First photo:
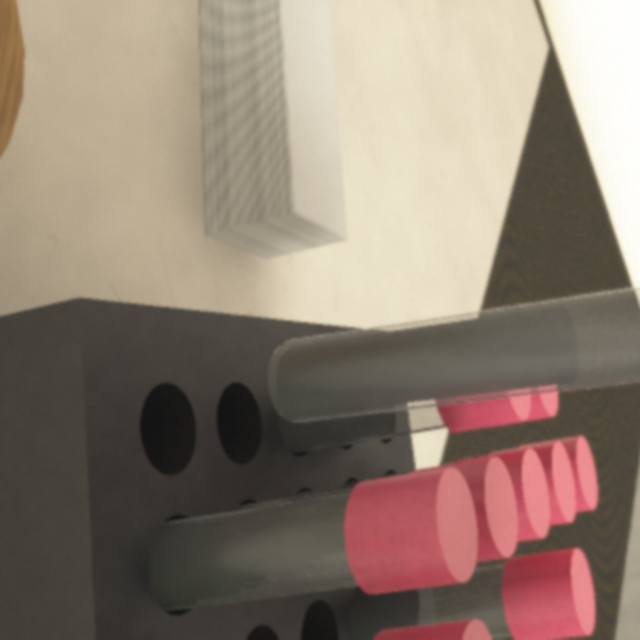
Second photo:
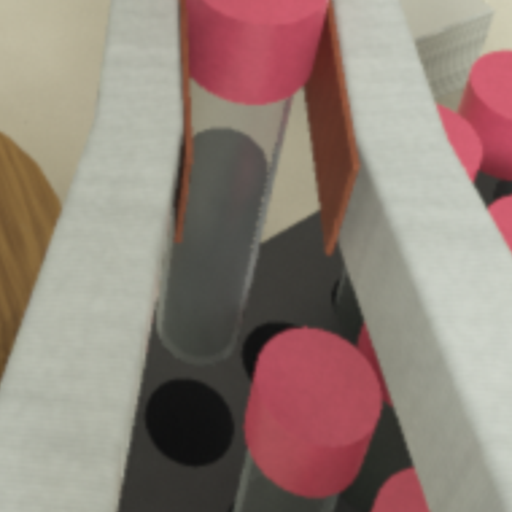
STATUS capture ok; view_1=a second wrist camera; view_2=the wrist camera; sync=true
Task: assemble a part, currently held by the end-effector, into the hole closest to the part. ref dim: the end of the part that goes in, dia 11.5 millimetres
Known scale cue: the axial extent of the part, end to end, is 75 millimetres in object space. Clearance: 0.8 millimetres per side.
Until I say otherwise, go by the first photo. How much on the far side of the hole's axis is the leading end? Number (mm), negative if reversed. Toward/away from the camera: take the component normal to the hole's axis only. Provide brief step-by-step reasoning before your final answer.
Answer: The first photo: leading end at (288, 381), hole at (169, 428)
The second photo: leading end at (196, 328), hole at (189, 421)
Let g be the gap along the axis, d the offset away from the first photo's camera, and s the offset downward in the first photo
s ≈ -3.3 mm
In the first photo it looks 16.4 mm out along the axis: 0.81 g + 0.58 d + 0.01 s = 16.4
In the second photo it looks -1.0 mm across the axis (right is positive): 0.63 d + 0.78 s = -1.0
Solving: g = 18.5 mm, d = 2.5 mm
Answer: +2.5
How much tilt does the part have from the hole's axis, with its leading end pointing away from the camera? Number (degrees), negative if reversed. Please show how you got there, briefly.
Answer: Leading end at (288, 381)
30 mm back along its center line: (485, 355)
If it were straight, that would be at (486, 342)
The difference has a component of 3.5 px closer to the camera
At about 2.34 px/mm, that's 3.5 / 2.34 = 1.5 mm
Its back end leans asin(1.5 / 30) = 3° that way, so its leading end points farther from the camera
Answer: +3
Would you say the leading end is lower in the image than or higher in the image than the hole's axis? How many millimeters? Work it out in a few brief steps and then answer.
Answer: Leading end at (288, 381), hole at (169, 428)
Gap along the axis ≈ 18.5 mm
Pushed straight in, it lands at (176, 403)
Its miss has a component of 23.0 px up in the image
Scale that way ≈ 7.06 px/mm
Offset = 23.0 / 7.06 = 3.3 mm
Answer: higher, 3.3 mm
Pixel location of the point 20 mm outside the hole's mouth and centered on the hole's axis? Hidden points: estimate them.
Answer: (292, 405)
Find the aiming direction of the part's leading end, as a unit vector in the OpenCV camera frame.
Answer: [-0.93, 0.19, 0.32]
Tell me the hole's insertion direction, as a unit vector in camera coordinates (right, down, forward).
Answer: [-0.94, 0.23, 0.26]
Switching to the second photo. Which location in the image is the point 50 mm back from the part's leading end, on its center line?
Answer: (232, 119)
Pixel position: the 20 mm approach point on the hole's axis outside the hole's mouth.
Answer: (200, 350)
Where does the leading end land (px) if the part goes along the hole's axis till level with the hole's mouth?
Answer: (186, 394)
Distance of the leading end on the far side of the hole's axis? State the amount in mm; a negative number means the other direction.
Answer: +3.9
